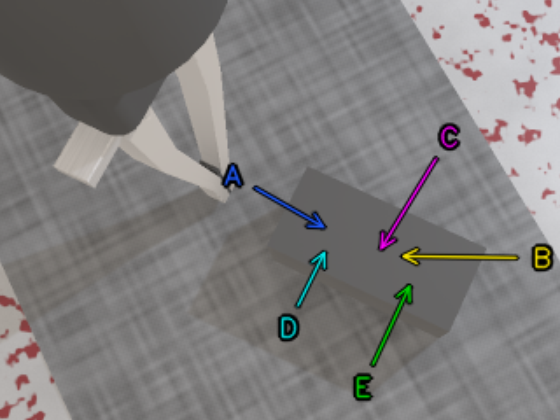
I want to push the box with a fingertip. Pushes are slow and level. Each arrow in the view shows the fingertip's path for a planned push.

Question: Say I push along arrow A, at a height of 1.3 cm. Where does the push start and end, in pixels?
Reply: From (255, 188) to (323, 226)

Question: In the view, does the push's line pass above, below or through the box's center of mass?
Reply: Through it

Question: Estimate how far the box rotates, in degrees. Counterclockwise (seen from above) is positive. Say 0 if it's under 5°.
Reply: 0
